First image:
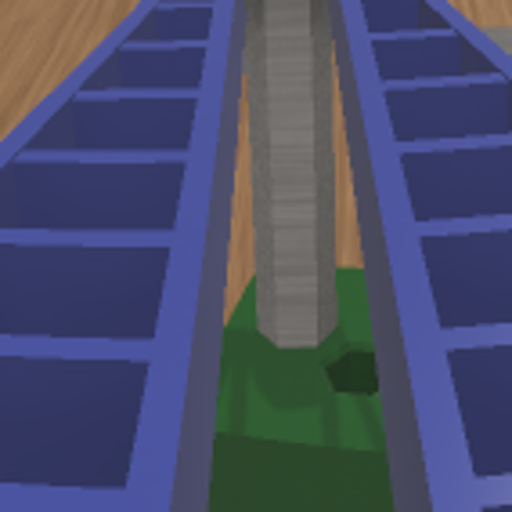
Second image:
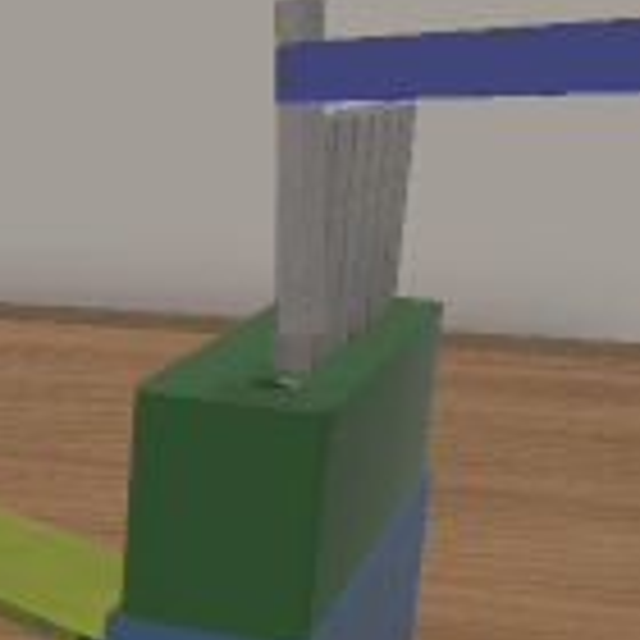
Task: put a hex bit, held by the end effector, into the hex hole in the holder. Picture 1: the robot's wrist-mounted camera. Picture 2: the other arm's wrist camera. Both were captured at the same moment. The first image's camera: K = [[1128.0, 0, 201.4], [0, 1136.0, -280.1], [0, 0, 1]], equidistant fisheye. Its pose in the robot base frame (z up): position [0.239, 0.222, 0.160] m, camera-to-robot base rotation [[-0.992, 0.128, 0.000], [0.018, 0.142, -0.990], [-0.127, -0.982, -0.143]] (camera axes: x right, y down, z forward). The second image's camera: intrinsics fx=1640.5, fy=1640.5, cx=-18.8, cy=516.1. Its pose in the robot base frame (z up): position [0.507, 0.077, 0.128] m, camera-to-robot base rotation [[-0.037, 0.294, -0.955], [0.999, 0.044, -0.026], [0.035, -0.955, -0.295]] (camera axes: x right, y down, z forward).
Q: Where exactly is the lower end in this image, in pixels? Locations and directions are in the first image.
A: (297, 331)

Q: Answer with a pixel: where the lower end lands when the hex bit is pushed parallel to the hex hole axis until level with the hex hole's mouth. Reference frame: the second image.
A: (295, 392)

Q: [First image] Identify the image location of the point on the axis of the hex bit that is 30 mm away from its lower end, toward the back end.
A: (290, 85)

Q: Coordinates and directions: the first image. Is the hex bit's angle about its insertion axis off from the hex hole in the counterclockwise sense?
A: Yes.

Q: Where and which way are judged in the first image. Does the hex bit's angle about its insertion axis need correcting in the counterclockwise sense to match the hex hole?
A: No.

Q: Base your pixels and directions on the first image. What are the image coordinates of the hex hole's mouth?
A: (361, 367)

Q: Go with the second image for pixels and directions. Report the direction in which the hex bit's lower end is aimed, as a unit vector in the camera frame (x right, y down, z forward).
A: [0.04, 0.97, 0.22]

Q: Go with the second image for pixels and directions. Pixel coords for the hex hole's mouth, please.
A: (271, 382)

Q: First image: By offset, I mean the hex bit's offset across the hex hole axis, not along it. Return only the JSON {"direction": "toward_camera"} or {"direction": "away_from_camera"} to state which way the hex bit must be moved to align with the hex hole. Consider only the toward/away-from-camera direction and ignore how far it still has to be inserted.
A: {"direction": "away_from_camera"}

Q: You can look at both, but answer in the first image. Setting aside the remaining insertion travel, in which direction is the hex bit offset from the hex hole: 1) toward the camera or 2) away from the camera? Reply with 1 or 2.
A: 1

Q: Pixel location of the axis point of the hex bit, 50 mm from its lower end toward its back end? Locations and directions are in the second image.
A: (300, 21)

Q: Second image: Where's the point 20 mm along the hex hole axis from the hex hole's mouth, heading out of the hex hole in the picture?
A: (282, 265)

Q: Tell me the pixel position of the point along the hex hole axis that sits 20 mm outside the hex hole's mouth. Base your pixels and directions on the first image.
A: (349, 232)

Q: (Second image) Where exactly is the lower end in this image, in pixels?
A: (300, 336)

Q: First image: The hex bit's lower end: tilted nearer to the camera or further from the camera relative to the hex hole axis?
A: Nearer

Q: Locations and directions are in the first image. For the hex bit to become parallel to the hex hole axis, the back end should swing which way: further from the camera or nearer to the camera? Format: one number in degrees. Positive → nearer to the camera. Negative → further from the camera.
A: 5

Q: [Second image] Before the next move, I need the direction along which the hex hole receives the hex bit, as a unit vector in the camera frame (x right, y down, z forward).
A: [-0.03, 0.95, 0.29]

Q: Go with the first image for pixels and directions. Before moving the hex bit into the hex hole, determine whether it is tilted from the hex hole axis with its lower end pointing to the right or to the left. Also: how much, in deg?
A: Left, 4 degrees

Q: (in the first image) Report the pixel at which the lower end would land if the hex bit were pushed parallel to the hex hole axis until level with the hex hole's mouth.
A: (304, 392)

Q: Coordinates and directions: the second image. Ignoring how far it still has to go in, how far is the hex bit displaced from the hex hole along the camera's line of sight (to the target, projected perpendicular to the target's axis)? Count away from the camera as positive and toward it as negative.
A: -6 mm

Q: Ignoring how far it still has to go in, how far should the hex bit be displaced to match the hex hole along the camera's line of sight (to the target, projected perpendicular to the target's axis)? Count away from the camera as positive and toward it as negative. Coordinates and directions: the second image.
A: +6 mm
